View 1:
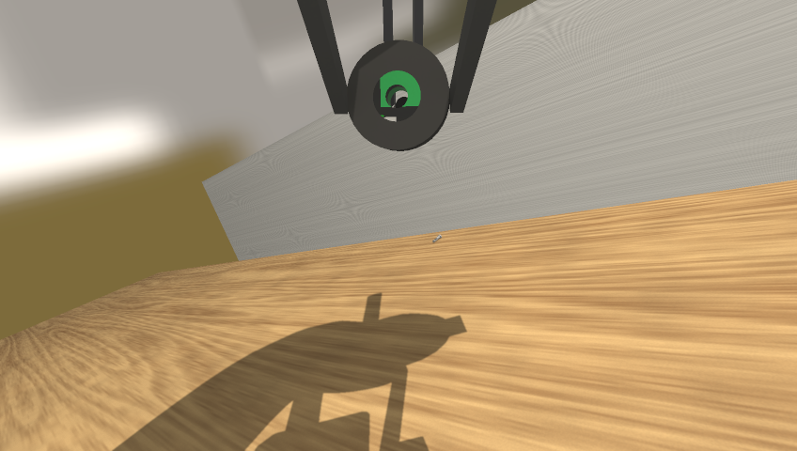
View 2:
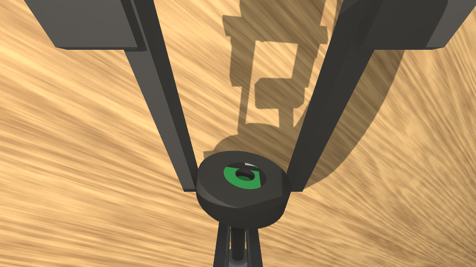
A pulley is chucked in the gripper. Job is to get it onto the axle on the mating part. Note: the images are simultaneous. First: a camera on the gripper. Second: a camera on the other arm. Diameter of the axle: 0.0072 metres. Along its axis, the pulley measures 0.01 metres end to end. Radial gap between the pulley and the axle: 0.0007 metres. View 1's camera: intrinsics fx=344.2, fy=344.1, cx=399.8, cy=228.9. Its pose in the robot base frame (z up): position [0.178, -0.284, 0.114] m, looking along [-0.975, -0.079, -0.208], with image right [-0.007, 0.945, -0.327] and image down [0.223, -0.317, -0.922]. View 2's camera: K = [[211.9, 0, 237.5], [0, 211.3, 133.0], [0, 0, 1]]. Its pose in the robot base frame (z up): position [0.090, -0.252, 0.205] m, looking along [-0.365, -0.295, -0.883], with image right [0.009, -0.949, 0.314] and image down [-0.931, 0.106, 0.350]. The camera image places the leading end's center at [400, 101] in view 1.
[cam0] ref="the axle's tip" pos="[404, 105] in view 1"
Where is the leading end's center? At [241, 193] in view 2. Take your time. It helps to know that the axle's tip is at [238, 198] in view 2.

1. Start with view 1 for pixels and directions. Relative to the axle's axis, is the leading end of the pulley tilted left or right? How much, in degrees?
right, 9°

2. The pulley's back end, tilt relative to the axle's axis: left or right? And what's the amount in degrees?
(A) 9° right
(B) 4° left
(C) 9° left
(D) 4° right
C

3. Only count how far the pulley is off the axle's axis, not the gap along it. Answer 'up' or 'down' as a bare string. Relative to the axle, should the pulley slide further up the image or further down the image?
down

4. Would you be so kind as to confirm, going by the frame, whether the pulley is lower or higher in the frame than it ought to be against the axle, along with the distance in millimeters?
Higher, 1 mm

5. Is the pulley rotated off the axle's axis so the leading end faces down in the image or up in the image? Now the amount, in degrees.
down, 5°

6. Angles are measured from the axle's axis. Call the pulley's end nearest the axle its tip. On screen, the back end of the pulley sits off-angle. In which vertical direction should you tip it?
Down

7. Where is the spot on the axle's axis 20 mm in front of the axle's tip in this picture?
[404, 100]

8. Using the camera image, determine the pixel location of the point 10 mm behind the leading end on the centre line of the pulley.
[396, 96]

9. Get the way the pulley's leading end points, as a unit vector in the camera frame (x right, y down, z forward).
[0.16, -0.16, 0.97]

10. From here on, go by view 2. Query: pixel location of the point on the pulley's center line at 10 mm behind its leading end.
[245, 174]

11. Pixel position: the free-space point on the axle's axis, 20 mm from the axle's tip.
[238, 158]

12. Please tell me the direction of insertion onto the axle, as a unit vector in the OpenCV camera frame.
[0.00, 0.94, 0.34]

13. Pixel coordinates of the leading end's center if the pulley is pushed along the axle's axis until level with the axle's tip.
[241, 200]

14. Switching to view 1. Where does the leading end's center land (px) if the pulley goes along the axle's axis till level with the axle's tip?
[400, 102]
